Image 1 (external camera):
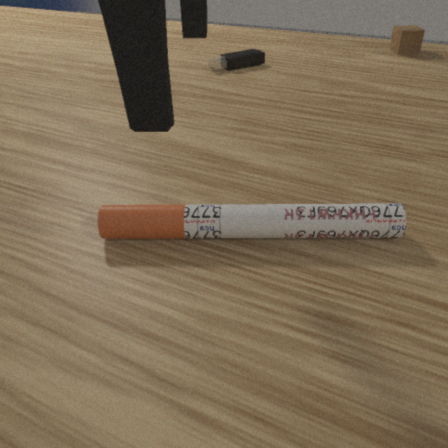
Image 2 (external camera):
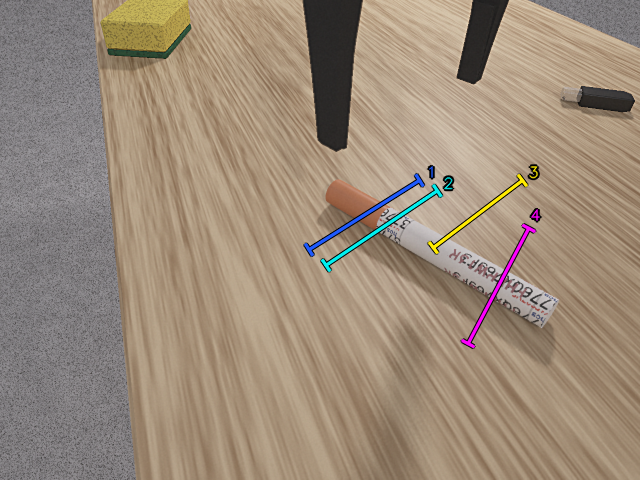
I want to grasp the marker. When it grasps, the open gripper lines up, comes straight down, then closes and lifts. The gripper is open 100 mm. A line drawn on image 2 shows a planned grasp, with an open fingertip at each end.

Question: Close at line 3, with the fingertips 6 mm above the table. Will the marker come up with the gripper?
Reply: No
